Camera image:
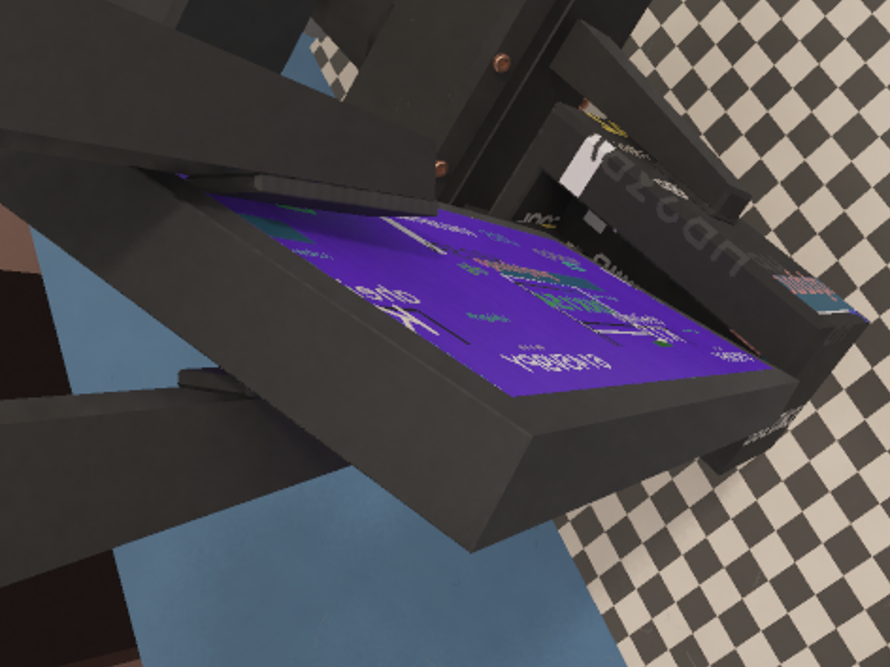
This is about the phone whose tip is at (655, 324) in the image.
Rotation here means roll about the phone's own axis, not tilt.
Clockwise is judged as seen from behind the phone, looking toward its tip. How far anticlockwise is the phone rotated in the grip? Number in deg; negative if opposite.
-26
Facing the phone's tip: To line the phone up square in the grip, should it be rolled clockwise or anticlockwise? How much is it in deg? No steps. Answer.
clockwise, 26°
